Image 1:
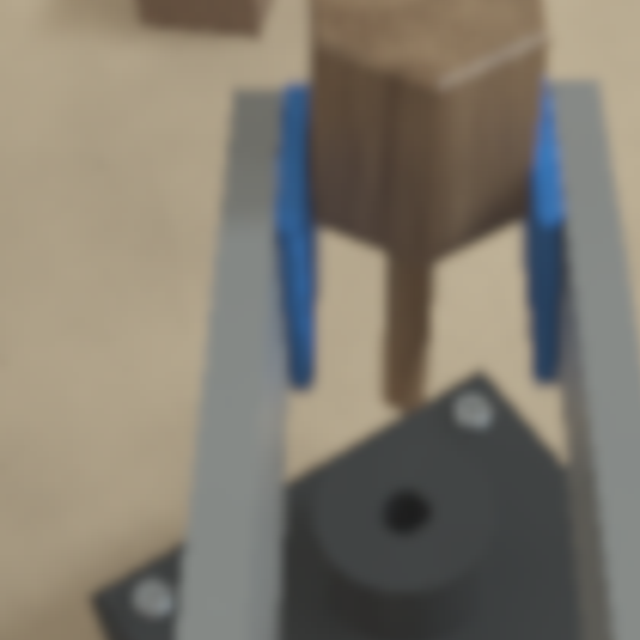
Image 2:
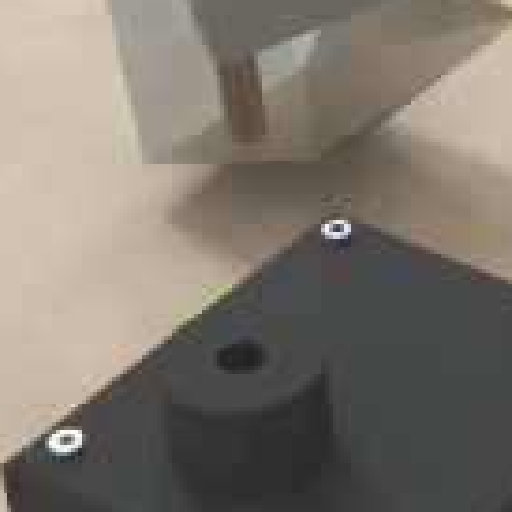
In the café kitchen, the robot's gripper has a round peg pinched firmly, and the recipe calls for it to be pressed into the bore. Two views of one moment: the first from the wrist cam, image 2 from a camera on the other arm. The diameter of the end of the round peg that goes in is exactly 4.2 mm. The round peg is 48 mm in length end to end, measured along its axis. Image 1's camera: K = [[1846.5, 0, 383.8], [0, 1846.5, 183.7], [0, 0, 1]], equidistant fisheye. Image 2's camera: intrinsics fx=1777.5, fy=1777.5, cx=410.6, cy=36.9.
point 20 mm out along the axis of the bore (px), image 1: (400, 405)
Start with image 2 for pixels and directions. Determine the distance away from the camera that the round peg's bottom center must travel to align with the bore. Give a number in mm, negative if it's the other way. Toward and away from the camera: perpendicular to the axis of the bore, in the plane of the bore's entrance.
-1.1
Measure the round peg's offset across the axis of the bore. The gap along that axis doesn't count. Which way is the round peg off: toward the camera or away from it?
Away from the camera, 1.1 mm.
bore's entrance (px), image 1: (404, 511)
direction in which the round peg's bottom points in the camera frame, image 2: [0.10, 0.89, 0.45]
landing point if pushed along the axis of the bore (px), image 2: (271, 345)
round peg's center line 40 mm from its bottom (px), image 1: (422, 71)
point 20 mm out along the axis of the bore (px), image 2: (223, 204)
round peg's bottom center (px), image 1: (403, 394)
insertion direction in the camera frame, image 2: [0.05, 0.87, 0.48]
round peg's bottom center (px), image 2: (248, 135)
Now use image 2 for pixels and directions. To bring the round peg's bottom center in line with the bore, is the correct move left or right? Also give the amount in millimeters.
left, 3.4 mm
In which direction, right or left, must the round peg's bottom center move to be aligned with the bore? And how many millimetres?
left, 3.4 mm
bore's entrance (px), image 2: (240, 356)
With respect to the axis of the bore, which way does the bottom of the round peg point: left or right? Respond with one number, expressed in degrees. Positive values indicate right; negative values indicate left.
3
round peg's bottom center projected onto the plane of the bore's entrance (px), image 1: (409, 541)
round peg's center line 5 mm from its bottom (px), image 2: (241, 92)
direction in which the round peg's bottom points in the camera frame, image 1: [-0.03, 0.67, 0.74]
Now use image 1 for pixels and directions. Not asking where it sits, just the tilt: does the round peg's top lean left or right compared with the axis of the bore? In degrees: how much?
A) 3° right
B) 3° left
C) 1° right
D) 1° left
A
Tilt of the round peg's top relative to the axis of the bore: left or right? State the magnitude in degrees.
right, 3°
